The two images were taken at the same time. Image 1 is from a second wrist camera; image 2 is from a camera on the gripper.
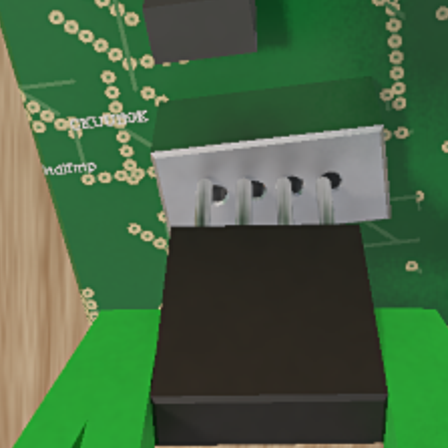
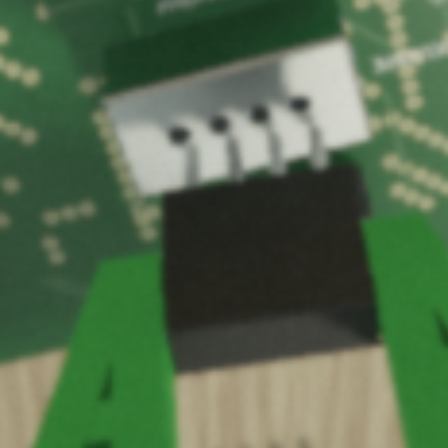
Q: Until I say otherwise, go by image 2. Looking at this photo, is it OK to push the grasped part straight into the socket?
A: Not yet. Twist the grasped part 7° counterclockwise, as seen from its back end. Move the grasped part 0.1 cm left and 0.1 cm to the near side. Then push it straight in.
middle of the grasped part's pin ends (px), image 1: [263, 184]
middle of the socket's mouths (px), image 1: [273, 188]
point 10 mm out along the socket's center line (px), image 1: [276, 262]
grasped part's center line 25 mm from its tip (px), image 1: [269, 413]
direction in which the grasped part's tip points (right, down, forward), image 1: [0.00, -0.47, 0.88]
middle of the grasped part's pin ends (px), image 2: [253, 140]
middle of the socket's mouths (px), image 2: [239, 121]
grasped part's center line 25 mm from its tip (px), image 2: [273, 334]
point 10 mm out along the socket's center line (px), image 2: [246, 189]
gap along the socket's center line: 0.1 cm
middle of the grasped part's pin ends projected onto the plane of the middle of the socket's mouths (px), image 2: [252, 133]
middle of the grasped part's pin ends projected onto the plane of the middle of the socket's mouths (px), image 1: [263, 176]
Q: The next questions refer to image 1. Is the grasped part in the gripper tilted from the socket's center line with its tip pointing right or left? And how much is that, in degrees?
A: 0°
